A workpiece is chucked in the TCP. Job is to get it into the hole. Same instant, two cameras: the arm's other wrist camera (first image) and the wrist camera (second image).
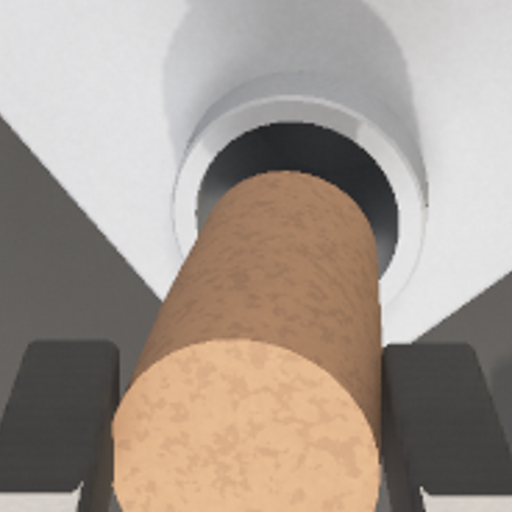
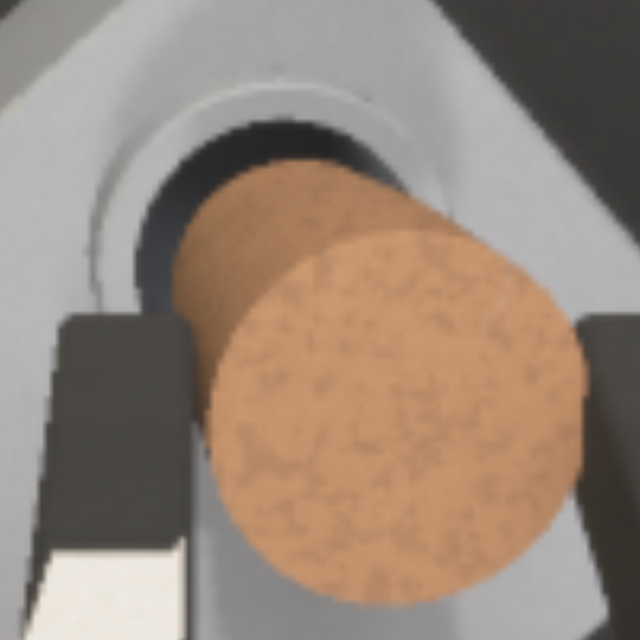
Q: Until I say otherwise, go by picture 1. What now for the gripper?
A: It's lined up and straight, so push it straight in.
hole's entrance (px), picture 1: (296, 219)
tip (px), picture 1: (288, 254)
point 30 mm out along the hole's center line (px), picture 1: (257, 388)
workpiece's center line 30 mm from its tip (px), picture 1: (248, 441)
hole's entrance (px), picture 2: (280, 264)
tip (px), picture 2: (297, 284)
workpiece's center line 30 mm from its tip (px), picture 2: (389, 405)
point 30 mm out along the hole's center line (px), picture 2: (367, 377)
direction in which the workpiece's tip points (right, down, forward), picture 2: [-0.13, -0.24, 0.96]
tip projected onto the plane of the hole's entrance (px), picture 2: (280, 262)
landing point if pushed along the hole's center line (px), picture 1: (296, 220)
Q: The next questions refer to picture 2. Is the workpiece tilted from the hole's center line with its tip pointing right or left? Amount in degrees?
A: 0°
